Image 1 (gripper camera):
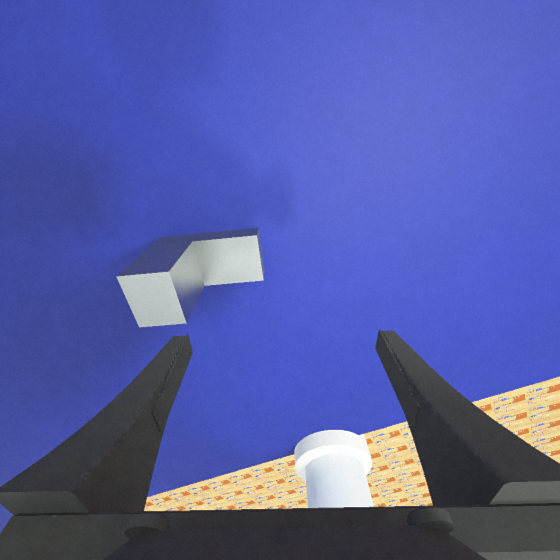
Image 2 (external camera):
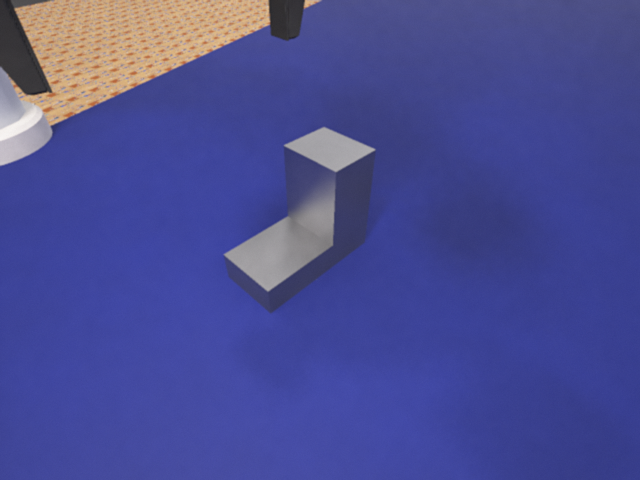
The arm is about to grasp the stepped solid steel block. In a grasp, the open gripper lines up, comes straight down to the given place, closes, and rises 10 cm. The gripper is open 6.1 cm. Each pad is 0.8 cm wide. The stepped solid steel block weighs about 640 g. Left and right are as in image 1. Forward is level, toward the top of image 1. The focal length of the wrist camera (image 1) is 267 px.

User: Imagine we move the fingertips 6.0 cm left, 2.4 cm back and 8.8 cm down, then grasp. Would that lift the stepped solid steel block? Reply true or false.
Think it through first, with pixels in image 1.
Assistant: Open fingertips: (143, 279) and (235, 276)
Their height above the table: 3.0 cm
Way in: clear.
The fingers overlap it by 3.0 cm from their tips.
Width at the pads: 2.8 cm
Once gripped, the pads press on it head-on.
Weight: about 640 g
Center of mass: (190, 269), 1.0 cm horizontally from the middle of where it's gripped
The pads can hold that.
Answer: true
